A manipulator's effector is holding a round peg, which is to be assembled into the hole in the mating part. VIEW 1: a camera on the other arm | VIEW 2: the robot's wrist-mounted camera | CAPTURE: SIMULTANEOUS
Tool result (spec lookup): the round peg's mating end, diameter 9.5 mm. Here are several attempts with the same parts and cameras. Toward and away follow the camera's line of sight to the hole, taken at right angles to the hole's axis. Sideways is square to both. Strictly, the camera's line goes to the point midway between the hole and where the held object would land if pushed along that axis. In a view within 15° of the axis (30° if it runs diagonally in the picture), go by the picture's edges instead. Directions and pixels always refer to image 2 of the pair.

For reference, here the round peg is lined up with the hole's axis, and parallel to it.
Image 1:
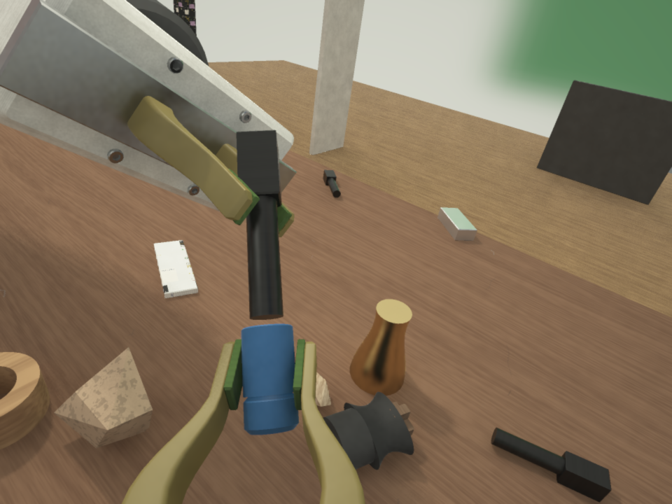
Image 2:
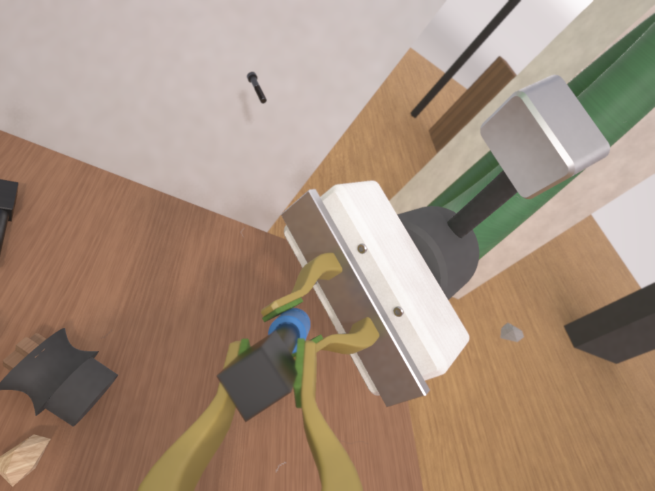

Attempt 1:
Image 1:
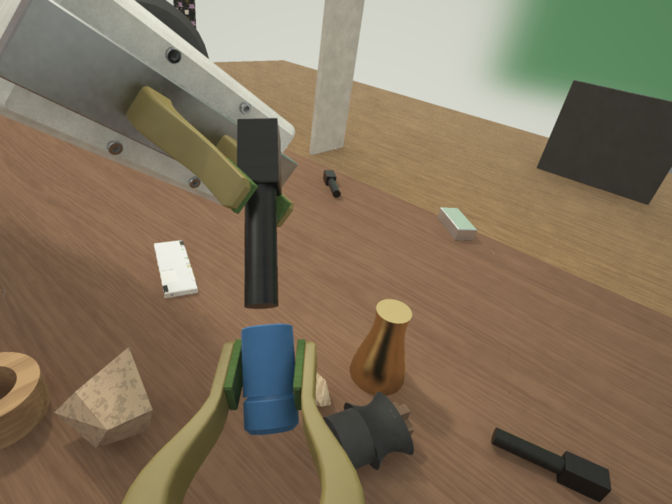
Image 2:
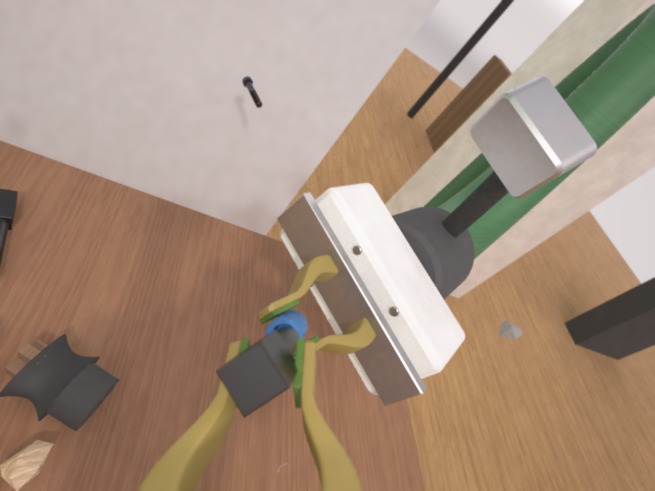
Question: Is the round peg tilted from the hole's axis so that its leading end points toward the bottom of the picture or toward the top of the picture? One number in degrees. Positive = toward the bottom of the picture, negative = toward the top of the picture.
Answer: 2
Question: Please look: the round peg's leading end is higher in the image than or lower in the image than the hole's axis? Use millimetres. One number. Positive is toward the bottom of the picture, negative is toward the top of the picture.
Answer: 0.0
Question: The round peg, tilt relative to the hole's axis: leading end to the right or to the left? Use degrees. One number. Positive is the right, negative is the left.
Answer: 1
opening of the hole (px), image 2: (283,336)
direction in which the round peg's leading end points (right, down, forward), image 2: [0.04, 0.08, 1.00]

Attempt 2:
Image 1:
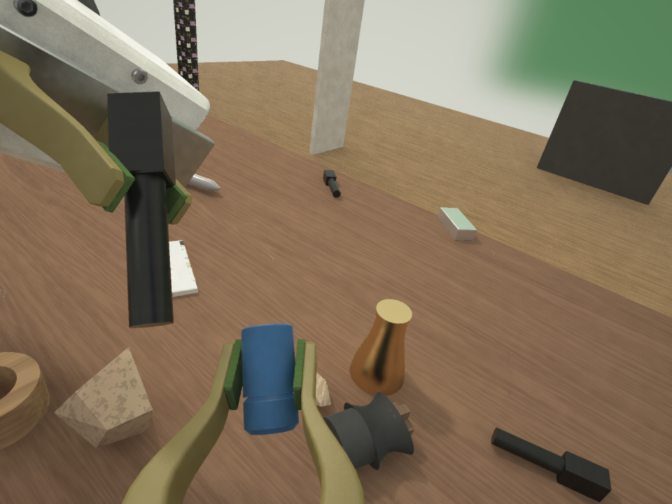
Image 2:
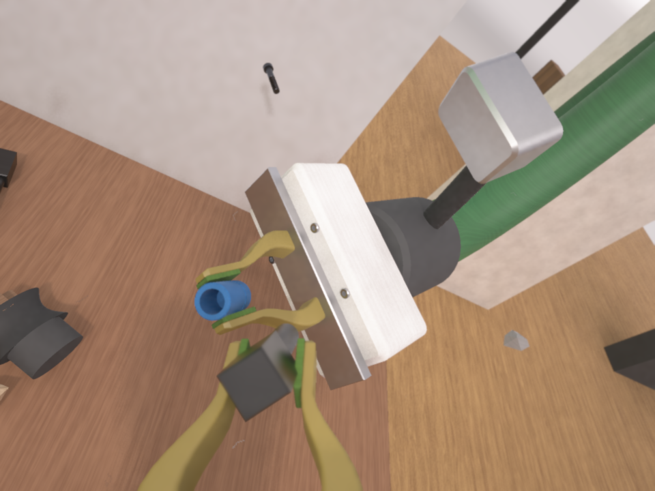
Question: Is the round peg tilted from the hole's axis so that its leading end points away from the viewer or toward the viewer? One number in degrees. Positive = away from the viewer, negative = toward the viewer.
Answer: 5
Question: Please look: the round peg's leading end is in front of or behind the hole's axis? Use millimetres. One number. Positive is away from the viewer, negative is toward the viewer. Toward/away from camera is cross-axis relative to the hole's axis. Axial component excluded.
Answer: -21.3
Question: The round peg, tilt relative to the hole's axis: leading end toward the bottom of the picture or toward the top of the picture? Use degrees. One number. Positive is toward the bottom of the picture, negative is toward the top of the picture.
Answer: -2
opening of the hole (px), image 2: (212,301)
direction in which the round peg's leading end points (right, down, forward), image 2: [0.02, 0.04, 1.00]
